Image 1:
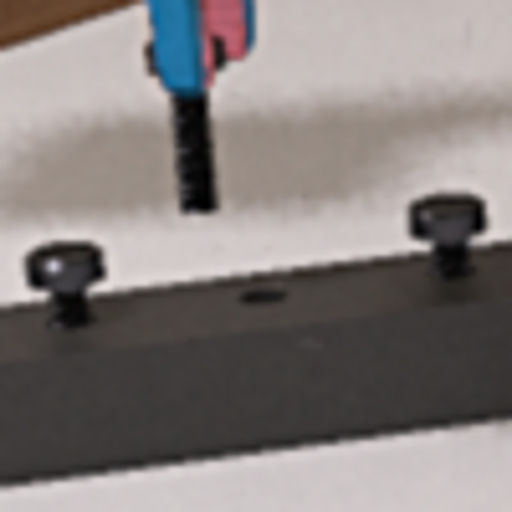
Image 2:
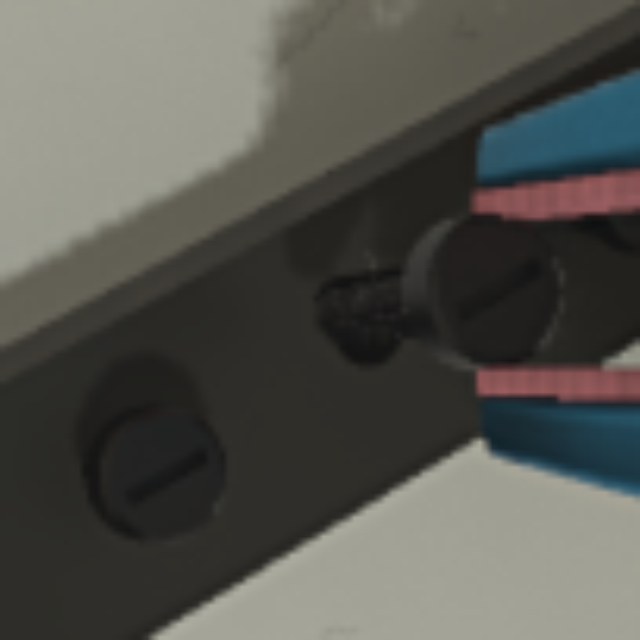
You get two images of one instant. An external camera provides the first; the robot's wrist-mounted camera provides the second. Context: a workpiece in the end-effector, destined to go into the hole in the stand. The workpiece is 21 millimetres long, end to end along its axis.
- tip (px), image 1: (199, 210)
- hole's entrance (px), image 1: (263, 296)
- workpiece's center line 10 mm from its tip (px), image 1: (192, 128)
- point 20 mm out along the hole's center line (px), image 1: (245, 133)
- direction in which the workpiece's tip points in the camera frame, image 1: [0.05, 0.95, 0.31]
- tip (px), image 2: (342, 309)
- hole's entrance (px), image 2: (368, 327)
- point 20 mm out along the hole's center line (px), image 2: (510, 325)
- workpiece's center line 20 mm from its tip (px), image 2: (495, 289)
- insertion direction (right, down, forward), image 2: [-0.33, 0.00, 0.95]
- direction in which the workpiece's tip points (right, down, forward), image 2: [-0.33, 0.05, 0.94]
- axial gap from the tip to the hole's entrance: 10.0 mm
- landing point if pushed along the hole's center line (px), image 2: (280, 312)
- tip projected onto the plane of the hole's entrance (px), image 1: (208, 292)
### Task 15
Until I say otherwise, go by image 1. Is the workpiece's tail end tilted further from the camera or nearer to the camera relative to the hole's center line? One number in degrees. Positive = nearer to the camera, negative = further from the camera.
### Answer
-2
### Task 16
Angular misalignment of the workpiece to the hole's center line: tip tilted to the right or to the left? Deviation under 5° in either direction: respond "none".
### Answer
none
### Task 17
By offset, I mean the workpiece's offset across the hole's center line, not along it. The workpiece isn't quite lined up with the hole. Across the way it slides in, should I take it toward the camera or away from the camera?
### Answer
toward
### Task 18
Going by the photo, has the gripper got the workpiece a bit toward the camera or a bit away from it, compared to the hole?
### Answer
A bit away from the camera, 3.9 mm.
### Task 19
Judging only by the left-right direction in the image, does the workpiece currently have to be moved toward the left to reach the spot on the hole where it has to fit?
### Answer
No
